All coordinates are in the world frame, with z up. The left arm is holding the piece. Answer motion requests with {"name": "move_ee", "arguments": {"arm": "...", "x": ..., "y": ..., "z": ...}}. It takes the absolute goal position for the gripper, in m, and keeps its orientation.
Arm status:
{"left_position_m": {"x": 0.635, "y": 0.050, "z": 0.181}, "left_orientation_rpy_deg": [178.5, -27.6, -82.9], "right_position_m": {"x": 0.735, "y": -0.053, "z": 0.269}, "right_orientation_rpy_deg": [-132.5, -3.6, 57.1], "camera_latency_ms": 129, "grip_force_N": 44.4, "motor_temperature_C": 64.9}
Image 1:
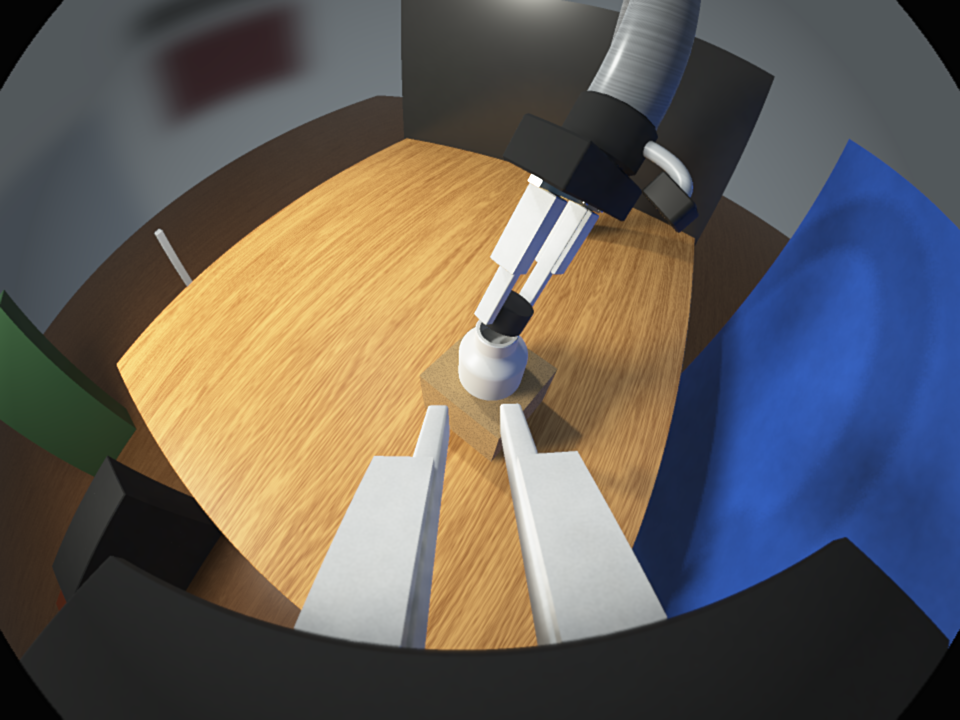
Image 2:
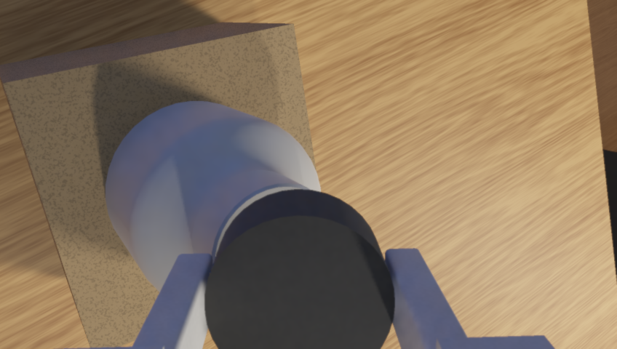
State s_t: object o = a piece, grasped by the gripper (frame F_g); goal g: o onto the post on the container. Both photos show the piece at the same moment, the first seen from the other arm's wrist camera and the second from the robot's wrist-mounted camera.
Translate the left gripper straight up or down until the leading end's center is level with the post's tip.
{"name": "move_ee", "arguments": {"arm": "left", "x": 0.635, "y": 0.050, "z": 0.168}}

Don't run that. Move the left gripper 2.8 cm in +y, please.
{"name": "move_ee", "arguments": {"arm": "left", "x": 0.635, "y": 0.078, "z": 0.181}}
